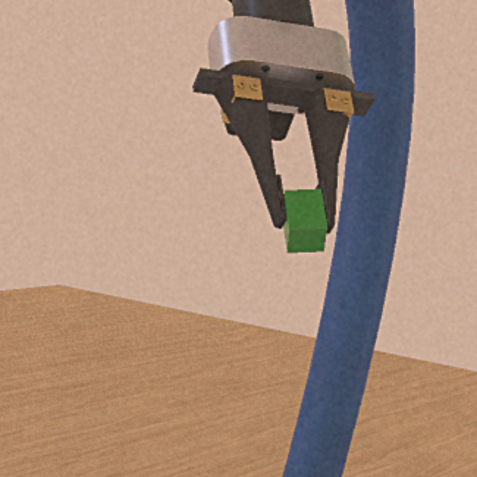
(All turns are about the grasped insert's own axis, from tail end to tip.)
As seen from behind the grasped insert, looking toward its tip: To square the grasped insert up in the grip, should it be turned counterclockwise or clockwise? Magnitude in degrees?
16° counterclockwise

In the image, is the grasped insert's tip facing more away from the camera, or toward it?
Toward

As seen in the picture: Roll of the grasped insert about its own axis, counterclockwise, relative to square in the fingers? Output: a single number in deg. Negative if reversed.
16

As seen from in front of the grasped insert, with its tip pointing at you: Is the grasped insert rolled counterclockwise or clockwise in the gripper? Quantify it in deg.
16° counterclockwise

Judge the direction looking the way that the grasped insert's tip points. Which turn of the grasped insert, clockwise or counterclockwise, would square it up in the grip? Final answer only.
Counterclockwise
